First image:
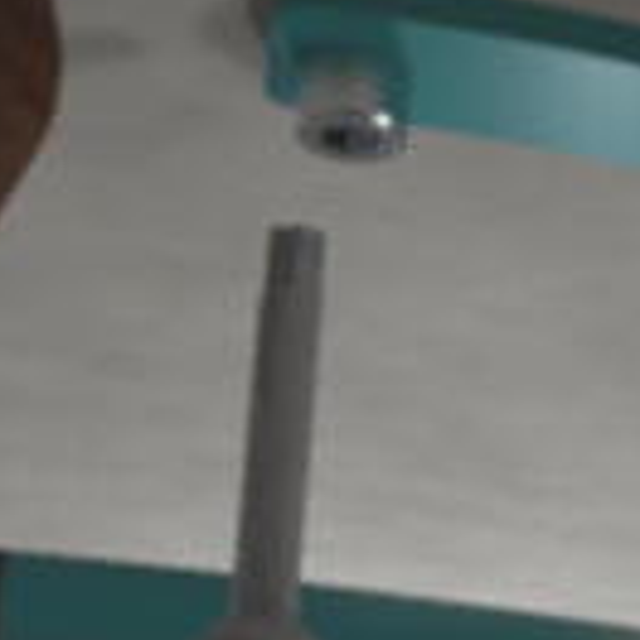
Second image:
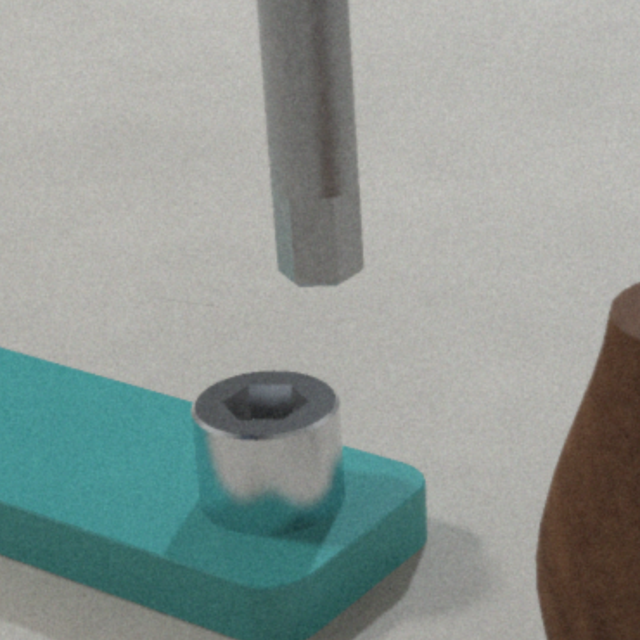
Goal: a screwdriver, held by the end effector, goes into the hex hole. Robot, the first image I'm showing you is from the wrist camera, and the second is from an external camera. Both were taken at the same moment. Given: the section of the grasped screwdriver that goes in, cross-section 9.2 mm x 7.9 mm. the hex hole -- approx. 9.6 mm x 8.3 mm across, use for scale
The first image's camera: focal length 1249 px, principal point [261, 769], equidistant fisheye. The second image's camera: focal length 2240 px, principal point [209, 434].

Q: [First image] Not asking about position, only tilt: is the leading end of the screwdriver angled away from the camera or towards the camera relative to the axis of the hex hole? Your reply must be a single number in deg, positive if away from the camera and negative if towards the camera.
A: -1
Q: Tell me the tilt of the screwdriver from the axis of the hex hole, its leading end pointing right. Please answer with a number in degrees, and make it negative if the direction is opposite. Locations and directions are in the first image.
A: -1
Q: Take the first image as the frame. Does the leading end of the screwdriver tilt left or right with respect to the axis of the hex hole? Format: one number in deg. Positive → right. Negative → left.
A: -1
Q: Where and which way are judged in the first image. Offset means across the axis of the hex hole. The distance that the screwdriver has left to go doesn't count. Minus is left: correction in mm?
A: 6.0 mm
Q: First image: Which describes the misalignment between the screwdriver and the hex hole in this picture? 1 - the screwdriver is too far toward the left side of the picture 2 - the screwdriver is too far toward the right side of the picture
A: 1
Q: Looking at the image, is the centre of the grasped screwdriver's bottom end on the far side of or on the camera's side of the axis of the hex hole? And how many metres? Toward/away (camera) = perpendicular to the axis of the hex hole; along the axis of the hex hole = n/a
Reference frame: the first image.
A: Far side, 0.0035 m
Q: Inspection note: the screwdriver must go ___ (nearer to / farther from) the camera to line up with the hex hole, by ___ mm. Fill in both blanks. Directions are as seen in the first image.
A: Nearer to, 3.5 mm
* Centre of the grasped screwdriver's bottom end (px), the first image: [297, 234]
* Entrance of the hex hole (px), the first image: [350, 139]
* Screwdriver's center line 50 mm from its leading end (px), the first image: [266, 571]
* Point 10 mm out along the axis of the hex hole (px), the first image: [343, 199]
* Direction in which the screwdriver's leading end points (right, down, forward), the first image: [0.09, -1.00, -0.04]
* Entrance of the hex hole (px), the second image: [265, 402]
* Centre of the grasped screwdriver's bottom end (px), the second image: [321, 273]
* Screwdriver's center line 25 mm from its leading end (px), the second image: [305, 43]
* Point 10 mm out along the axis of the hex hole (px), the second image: [258, 319]
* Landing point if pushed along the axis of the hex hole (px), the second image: [328, 399]
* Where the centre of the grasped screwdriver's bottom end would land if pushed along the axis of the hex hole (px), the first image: [307, 146]
